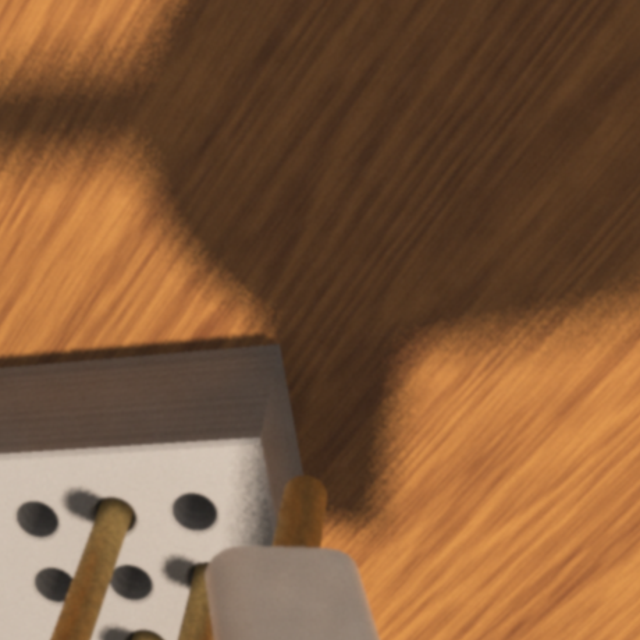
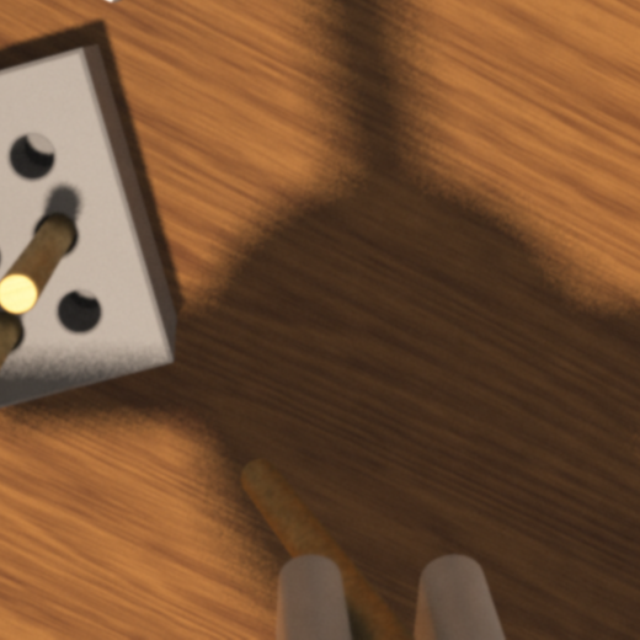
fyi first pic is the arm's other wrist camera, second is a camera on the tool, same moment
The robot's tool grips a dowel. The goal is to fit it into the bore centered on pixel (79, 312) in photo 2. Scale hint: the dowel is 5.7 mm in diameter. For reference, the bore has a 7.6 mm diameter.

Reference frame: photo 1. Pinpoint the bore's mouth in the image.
(194, 513)

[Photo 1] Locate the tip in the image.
(305, 494)

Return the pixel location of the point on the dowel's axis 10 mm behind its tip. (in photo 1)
(300, 524)

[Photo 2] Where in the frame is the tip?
(258, 476)

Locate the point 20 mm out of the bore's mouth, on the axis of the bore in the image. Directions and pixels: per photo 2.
(66, 343)

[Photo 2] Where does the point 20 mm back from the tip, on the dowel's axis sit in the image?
(299, 530)

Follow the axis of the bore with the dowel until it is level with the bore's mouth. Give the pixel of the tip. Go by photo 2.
(249, 407)

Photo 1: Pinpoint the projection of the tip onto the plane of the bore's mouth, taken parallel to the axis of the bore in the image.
(321, 376)

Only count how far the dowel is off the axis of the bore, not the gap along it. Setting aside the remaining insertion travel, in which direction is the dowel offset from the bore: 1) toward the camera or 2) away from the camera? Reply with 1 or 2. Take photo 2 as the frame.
2

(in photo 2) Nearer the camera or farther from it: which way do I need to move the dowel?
Nearer the camera.

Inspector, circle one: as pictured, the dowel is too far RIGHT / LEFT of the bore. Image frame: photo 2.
Right

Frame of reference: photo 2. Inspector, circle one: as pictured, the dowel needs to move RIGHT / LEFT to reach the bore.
Left

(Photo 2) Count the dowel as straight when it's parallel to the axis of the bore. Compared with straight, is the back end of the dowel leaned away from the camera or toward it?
Toward the camera

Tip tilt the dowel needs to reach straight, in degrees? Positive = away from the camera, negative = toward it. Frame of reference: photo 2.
-2°

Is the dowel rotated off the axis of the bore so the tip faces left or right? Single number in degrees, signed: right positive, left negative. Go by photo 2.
-13

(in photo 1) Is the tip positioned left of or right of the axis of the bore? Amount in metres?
0.0153 m right
